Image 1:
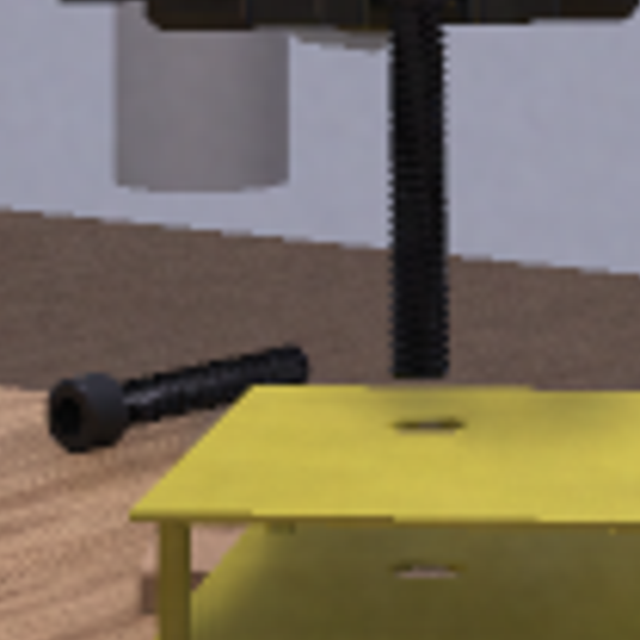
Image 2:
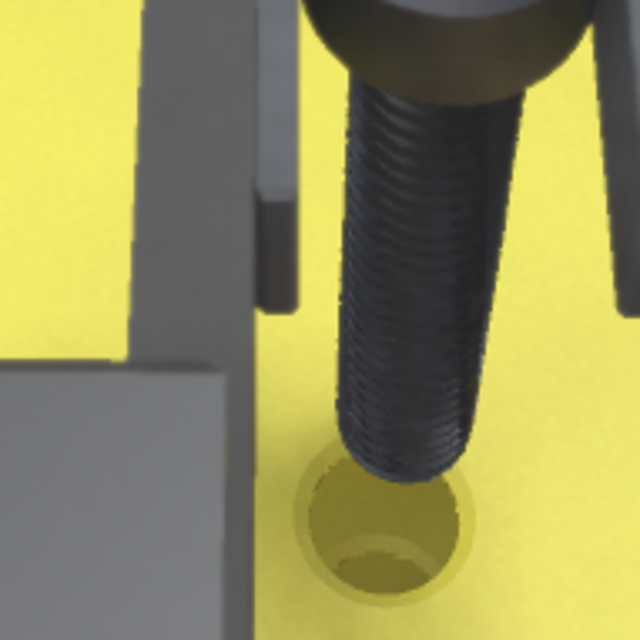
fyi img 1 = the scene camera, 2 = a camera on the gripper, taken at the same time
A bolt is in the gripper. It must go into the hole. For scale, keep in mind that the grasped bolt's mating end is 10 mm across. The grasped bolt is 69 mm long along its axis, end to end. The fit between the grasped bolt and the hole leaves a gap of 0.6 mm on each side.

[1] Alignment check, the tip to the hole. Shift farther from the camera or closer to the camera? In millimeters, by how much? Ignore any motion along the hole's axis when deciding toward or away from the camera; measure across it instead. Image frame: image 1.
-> farther, 3.9 mm
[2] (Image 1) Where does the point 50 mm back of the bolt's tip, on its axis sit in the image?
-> (417, 58)
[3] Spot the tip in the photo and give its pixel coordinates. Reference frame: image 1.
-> (420, 374)
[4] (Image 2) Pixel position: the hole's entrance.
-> (384, 515)
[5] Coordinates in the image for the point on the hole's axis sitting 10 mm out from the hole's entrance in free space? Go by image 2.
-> (387, 464)
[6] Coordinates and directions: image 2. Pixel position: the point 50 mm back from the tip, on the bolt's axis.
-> (438, 66)
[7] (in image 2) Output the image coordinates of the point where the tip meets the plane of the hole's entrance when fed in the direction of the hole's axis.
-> (400, 464)
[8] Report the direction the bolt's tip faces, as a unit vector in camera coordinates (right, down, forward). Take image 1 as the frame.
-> [0.01, 1.00, 0.02]
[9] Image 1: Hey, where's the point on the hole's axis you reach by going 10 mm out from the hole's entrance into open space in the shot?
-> (426, 361)
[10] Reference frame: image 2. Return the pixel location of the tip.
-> (404, 419)
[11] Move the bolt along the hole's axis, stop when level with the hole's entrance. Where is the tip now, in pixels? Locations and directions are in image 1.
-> (420, 429)
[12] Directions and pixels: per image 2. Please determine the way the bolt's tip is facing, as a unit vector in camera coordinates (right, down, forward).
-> [0.03, 0.61, 0.79]
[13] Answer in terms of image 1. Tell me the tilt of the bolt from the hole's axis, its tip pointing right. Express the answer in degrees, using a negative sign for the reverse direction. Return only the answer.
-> 1
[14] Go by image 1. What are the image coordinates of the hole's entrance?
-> (426, 424)
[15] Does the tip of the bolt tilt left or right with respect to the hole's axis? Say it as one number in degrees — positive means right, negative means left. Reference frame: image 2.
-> -1
